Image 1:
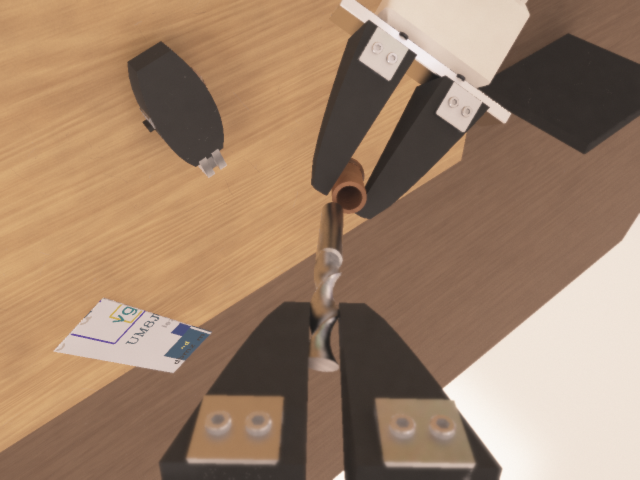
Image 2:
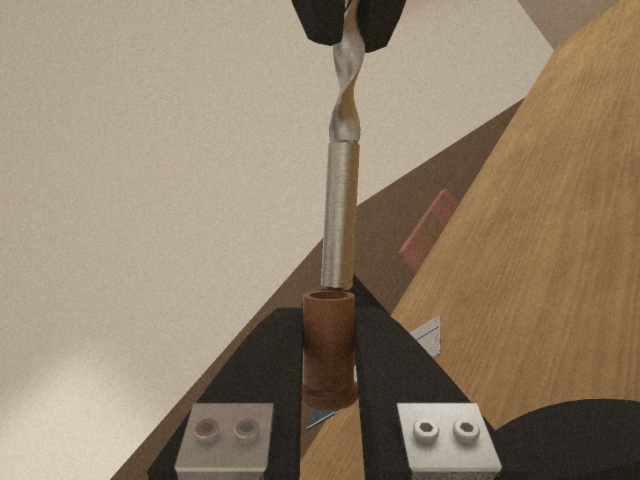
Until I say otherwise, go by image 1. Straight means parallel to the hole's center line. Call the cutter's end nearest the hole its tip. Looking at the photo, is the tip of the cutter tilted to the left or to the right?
To the right.

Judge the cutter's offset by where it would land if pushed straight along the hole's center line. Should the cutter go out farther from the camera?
No

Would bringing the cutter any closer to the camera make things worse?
No

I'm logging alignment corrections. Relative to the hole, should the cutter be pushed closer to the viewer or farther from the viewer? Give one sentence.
It should be pushed closer to the viewer.

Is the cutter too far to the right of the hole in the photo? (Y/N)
N

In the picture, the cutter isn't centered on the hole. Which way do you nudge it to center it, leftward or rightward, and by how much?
Rightward, 8.5 mm
